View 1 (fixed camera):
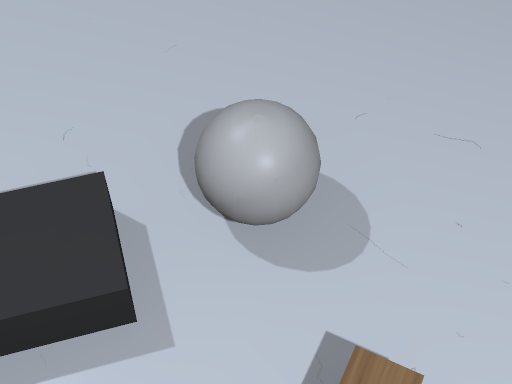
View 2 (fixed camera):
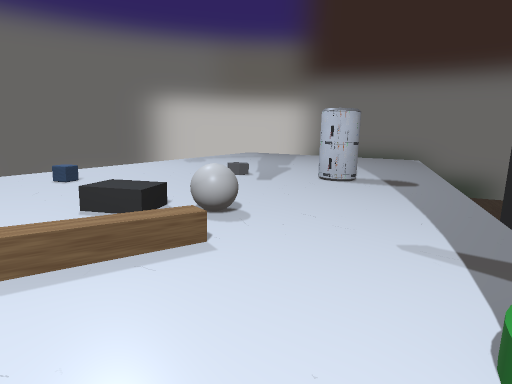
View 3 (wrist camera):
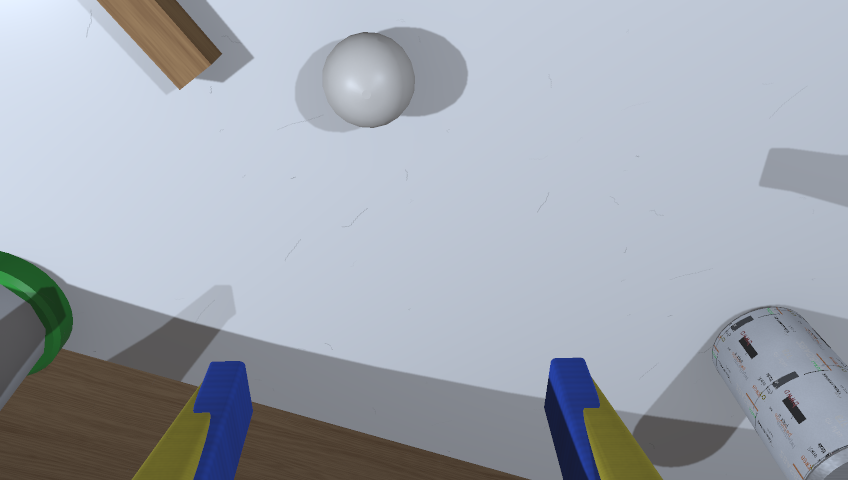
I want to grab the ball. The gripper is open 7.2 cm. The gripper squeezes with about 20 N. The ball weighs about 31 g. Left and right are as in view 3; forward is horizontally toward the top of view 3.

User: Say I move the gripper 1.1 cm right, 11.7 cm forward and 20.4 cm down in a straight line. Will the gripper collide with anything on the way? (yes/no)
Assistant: yes
